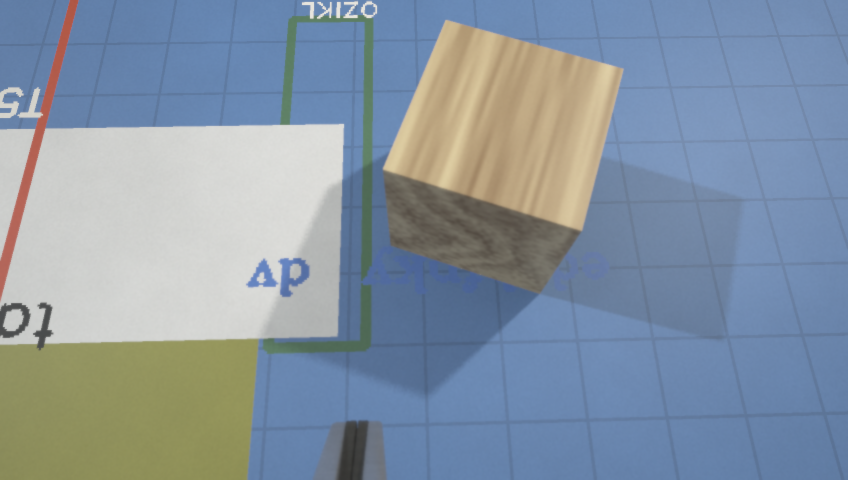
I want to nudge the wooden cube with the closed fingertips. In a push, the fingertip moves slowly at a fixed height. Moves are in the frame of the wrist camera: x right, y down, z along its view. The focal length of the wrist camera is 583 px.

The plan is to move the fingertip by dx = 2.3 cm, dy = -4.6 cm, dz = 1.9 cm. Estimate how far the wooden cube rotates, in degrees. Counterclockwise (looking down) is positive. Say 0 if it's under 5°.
0
